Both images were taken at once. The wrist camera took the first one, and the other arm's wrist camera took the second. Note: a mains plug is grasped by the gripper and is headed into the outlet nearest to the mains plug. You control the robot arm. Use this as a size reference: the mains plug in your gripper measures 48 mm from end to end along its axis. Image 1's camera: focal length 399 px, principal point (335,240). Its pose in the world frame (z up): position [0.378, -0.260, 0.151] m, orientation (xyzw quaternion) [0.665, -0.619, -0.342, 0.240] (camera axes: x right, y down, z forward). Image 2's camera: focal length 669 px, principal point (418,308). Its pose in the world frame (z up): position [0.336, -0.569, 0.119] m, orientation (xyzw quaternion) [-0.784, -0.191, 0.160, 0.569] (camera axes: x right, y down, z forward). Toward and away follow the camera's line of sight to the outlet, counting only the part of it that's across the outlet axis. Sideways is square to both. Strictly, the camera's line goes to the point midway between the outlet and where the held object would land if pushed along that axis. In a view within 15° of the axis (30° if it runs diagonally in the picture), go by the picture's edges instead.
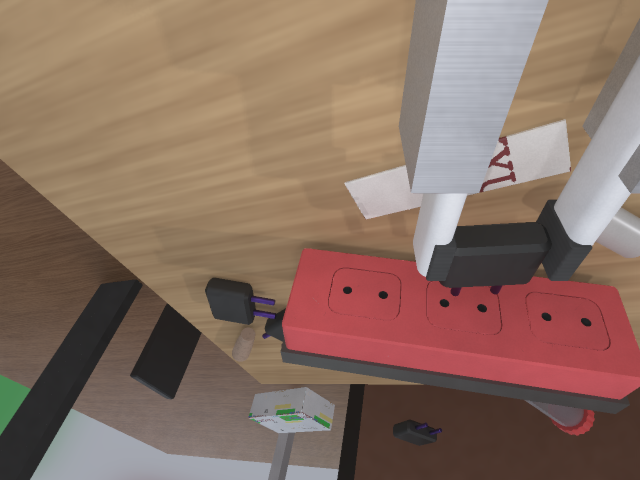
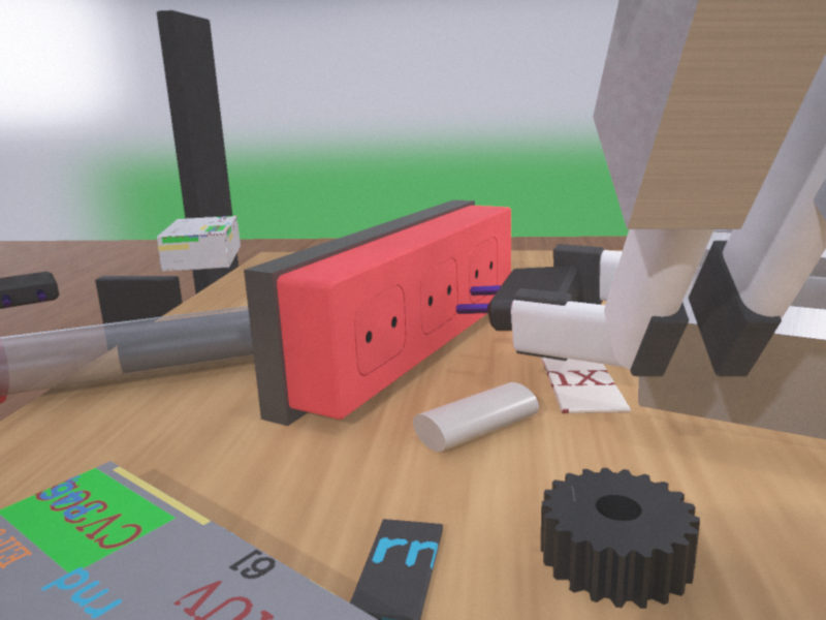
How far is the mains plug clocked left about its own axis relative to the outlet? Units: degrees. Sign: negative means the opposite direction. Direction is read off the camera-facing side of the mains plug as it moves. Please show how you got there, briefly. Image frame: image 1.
Across its leading end, its midline runs from (450,292) to (498,290)
Matched to the outlet, that would run from (450,289) to (499,294)
So it's rolled about 9° right
Final answer: -9
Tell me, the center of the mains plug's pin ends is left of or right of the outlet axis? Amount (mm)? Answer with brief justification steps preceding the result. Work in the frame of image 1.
Leading end at (474,291), outlet at (463,305)
Gap along the axis ≈ 13.3 mm
Pushed straight in, it lands at (467,306)
Its miss has a component of 4.5 px right
Scale that way ≈ 2.07 px/mm
Offset = 4.5 / 2.07 = 2.2 mm
Final answer: Right, 2.2 mm
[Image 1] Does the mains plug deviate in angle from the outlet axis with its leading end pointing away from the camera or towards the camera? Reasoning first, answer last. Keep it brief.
Leading end at (474,291)
30 mm back along its center line: (488,259)
If it were straight, that would be at (492,252)
The difference has a component of 7.3 px towards the camera
At about 1.7 px/mm, that's 7.3 / 1.7 = 4.3 mm
Its rear end leans asin(4.3 / 30) = 8° that way, so its leading end points away from the camera
Final answer: Away
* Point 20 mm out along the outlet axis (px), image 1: (473,283)
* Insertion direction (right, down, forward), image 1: [0.00, 0.66, 0.75]
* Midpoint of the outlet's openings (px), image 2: (440,295)
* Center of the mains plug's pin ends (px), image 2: (464,299)
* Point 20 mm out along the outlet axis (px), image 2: (480,300)
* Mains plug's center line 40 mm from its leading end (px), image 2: (552,297)
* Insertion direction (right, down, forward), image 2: [-0.88, -0.12, 0.47]
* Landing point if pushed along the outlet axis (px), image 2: (437,296)
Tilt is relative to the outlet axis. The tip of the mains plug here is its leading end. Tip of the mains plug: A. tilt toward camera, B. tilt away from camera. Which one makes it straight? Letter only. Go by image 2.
B
